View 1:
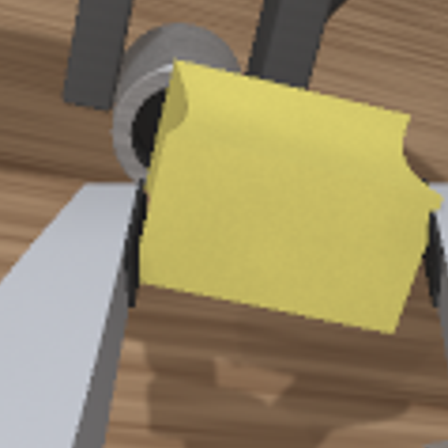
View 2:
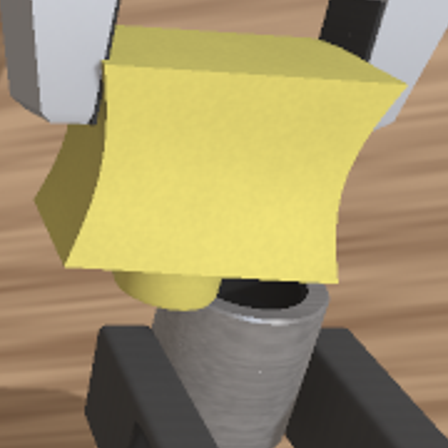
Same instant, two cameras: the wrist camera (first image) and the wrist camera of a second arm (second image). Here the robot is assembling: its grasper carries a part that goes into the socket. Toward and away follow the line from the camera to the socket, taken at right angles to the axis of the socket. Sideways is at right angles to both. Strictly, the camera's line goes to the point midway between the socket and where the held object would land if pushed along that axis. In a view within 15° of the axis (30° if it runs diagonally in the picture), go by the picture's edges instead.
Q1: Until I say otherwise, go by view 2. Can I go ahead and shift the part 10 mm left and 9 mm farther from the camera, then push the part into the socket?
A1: No. That move goes the wrong way. Tilt the part's tail end 4.8° closer to the camera, pivoting on its tip. Move the part 10 mm right and 9 mm farther from the camera. Then push it straight in.
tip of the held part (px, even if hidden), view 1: (274, 132)
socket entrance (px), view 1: (184, 135)
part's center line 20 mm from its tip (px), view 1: (280, 192)
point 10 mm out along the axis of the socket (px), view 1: (186, 160)
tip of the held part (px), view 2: (162, 285)
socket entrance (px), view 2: (246, 277)
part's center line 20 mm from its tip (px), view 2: (197, 149)
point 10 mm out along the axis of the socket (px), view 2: (264, 215)
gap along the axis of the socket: 1 mm
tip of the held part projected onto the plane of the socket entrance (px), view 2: (161, 289)
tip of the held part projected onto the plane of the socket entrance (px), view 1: (273, 130)
